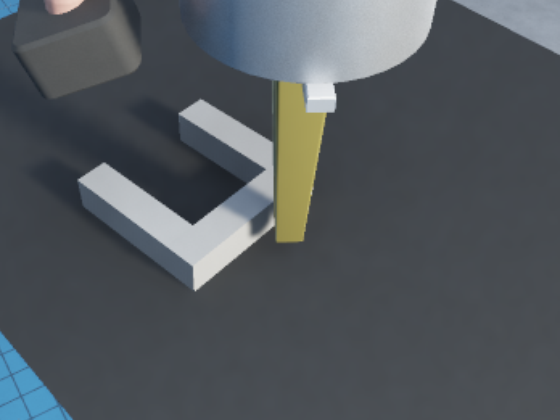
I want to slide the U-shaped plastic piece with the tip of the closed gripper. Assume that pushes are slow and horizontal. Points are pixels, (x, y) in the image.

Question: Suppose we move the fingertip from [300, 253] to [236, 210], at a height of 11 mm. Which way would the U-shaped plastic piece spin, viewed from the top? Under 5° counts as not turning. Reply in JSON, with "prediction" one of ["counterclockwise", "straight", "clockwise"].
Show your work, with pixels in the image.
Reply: In the image, it goes mostly left.
The center of mass is at [208, 194].
The push's line passes through the center of mass.
Pushing left, through the center of mass, slides it with almost no turn.
Answer: {"prediction": "straight"}
